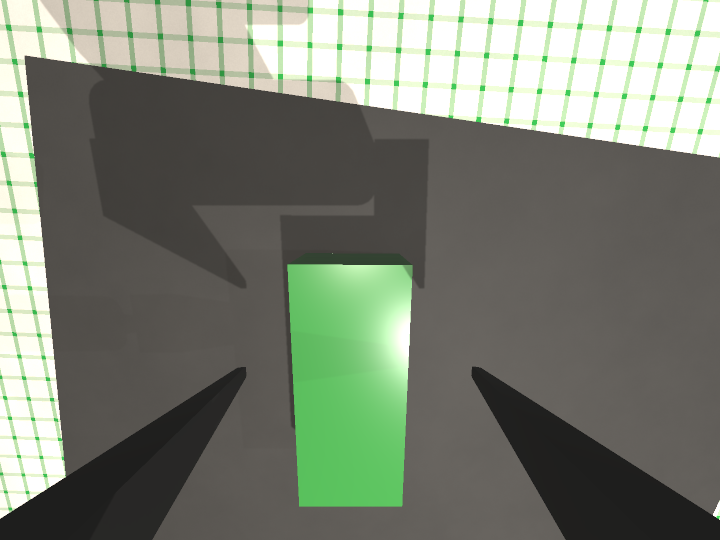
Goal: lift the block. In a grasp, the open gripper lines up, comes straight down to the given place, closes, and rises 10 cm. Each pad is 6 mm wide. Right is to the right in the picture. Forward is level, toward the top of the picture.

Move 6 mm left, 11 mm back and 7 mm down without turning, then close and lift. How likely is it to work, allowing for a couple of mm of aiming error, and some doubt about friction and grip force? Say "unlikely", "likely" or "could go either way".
unlikely
